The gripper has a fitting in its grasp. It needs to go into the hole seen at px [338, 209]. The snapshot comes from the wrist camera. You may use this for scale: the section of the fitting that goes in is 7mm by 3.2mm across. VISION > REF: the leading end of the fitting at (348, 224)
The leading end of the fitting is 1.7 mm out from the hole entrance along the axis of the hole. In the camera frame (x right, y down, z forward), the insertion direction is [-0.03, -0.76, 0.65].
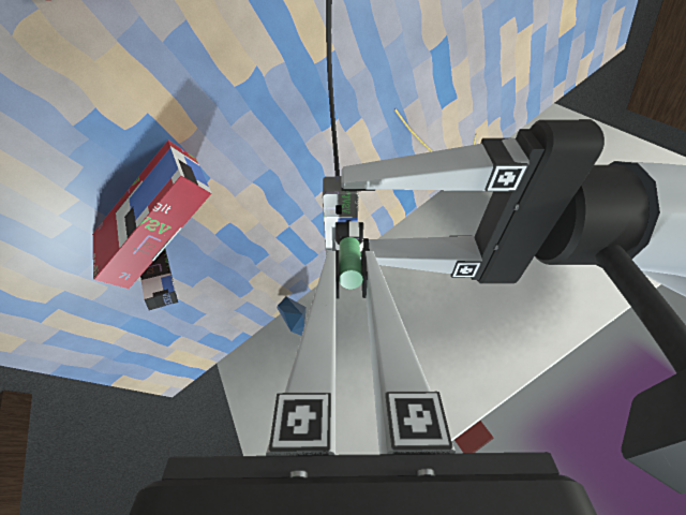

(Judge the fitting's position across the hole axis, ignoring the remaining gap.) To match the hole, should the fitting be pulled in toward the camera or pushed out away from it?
Pulled in

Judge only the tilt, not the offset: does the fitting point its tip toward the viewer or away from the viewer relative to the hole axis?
Away

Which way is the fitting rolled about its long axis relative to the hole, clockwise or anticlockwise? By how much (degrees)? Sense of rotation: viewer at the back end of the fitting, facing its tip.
0.6° clockwise

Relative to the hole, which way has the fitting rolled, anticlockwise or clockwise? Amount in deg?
0.6° clockwise

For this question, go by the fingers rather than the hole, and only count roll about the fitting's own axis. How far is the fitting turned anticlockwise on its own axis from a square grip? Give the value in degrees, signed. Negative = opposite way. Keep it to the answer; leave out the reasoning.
0.0
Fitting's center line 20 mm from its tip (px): (349, 244)
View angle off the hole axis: 41.0°
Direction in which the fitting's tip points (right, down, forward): [-0.01, -0.62, 0.78]
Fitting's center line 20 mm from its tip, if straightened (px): (349, 249)
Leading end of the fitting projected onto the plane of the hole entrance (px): (348, 222)
